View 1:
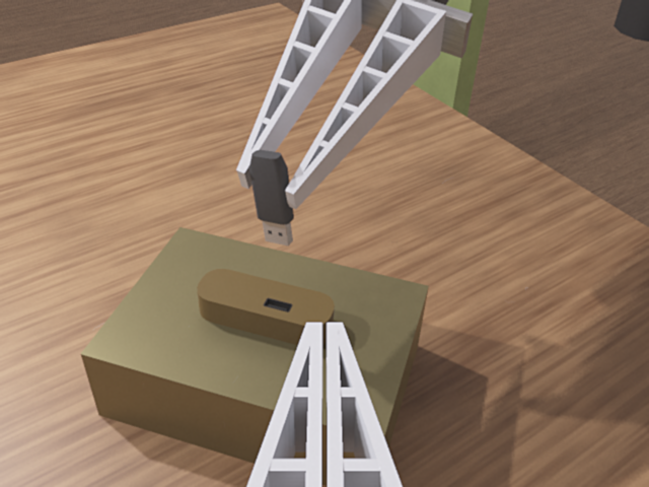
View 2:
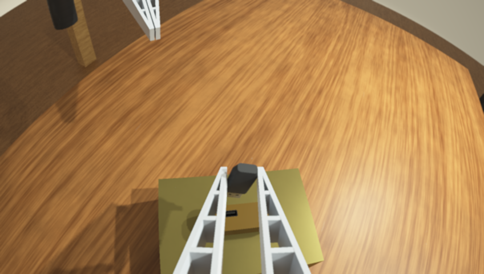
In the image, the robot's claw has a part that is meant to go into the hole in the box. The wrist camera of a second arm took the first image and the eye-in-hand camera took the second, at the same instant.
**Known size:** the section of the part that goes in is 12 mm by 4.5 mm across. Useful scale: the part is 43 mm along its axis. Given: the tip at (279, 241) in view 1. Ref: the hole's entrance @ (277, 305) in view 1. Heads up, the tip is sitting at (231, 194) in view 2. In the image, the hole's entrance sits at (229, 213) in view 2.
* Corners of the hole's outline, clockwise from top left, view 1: (267, 298), (291, 304), (288, 311), (264, 305)
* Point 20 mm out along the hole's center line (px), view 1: (277, 274)
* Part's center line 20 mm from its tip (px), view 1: (273, 202)
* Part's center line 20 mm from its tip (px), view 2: (238, 183)
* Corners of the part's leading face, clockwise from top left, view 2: (223, 191), (239, 192), (239, 198), (223, 196)
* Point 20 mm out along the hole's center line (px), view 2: (231, 205)
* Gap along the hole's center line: 40.5 mm
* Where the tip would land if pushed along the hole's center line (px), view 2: (228, 213)
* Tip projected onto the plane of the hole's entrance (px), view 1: (280, 305)

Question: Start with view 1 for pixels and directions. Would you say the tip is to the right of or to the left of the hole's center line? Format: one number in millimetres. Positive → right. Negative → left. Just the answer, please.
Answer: +1.0

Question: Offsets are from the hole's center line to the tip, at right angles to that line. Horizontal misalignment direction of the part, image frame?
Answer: right

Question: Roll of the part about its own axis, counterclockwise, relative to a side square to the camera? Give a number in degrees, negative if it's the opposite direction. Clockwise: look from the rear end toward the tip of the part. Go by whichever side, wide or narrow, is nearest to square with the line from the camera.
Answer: -34

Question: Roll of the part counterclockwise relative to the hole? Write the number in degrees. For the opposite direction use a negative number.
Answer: -8

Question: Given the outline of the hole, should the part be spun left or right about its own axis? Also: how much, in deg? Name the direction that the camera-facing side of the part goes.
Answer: 8 degrees right

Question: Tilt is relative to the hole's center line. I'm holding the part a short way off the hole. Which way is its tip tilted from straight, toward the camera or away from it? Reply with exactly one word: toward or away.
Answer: toward

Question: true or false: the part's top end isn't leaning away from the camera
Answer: false

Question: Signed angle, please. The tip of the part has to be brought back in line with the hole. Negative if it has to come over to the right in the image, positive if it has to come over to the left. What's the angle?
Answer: 6°

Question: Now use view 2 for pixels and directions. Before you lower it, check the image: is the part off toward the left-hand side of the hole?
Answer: Yes
